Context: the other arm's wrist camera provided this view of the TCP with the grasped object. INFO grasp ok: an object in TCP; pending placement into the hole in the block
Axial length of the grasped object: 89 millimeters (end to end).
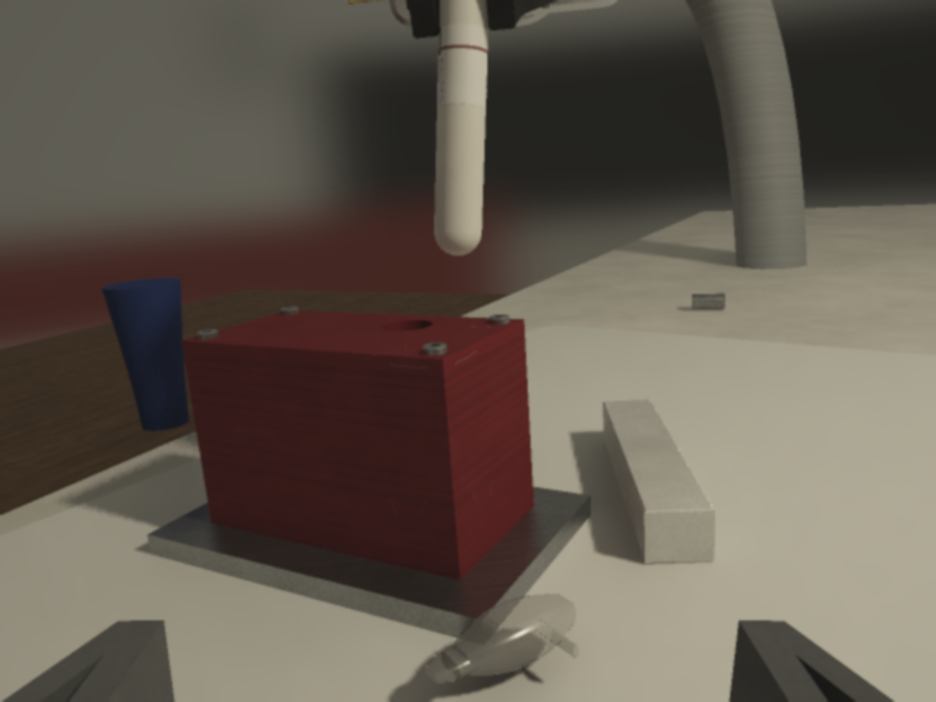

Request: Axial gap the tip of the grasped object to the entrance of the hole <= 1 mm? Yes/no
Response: No
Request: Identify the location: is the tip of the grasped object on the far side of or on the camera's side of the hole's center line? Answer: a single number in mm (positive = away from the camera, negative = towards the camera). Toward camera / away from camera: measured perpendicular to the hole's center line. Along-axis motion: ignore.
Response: +11
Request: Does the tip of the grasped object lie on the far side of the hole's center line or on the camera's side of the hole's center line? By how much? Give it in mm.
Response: Far side, 11 mm
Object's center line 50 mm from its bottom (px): (461, 85)
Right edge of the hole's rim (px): (432, 323)
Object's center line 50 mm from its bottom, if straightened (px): (444, 83)
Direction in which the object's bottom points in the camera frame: [-0.03, 0.99, 0.15]
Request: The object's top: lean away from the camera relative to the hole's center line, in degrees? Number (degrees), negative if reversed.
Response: +5
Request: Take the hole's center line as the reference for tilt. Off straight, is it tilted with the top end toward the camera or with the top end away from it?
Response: Top away
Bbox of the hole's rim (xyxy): [381, 320, 432, 331]
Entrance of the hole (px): (407, 325)
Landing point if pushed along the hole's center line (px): (461, 313)
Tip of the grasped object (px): (457, 255)
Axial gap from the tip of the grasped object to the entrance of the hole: 18 mm
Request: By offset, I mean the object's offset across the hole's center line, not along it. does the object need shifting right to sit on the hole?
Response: no
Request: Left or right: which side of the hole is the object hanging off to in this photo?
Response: right
